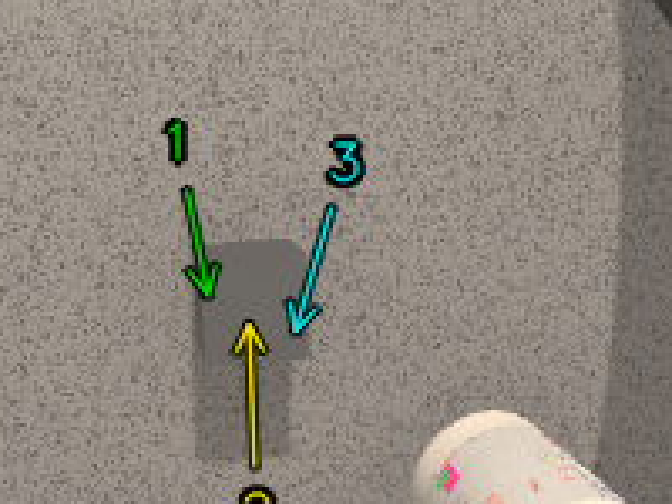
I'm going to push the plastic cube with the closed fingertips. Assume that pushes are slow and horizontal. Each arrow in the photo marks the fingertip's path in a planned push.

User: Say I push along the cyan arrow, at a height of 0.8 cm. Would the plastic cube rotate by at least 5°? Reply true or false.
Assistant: true
